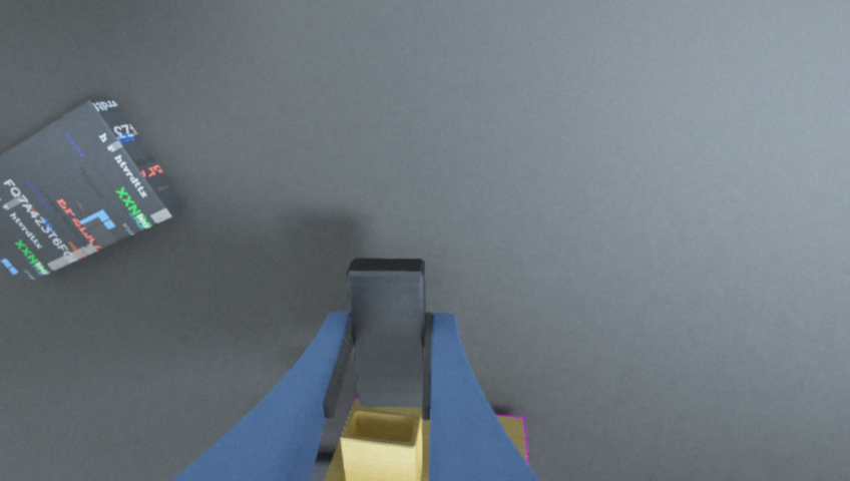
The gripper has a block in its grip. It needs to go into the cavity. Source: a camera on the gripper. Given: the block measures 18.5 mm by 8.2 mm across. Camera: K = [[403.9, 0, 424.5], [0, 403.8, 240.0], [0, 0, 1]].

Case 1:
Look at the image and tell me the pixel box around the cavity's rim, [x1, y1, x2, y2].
[345, 410, 416, 442]
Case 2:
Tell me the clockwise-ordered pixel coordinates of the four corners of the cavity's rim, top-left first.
(354, 410), (416, 417), (411, 442), (345, 434)
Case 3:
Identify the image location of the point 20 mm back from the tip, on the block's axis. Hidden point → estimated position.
(390, 342)
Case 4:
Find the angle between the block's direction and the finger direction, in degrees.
91
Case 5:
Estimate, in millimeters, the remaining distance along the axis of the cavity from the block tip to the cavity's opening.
9.9 mm
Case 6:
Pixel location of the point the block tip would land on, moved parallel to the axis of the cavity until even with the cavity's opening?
(394, 422)
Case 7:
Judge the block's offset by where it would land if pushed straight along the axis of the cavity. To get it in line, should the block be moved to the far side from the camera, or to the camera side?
To the camera side, 0.7 mm.
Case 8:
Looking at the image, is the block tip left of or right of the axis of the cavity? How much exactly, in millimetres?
3.8 mm right
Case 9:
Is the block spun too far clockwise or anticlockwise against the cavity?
anticlockwise
